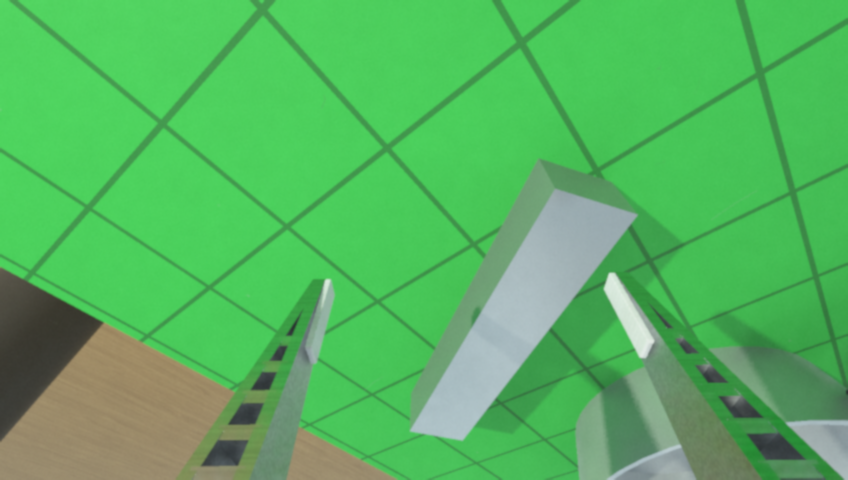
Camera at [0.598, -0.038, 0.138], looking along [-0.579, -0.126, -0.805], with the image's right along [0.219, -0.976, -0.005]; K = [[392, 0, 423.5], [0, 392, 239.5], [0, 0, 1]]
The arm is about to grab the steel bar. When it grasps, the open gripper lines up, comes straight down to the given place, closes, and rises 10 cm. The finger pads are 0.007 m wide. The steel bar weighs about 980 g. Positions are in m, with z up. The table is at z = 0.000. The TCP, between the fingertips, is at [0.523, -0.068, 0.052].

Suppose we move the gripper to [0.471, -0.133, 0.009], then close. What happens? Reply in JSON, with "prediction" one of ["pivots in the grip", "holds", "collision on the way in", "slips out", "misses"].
{"prediction": "collision on the way in"}

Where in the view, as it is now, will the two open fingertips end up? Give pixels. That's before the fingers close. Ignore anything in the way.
[475, 324] and [644, 320]

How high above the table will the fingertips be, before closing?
0.009 m

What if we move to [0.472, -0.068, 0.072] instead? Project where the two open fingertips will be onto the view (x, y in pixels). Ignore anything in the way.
[308, 438] and [552, 435]

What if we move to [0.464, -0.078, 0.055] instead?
[345, 406] and [558, 403]

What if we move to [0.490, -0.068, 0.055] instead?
[323, 361] and [562, 357]

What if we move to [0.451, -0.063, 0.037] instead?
[314, 379] and [500, 376]
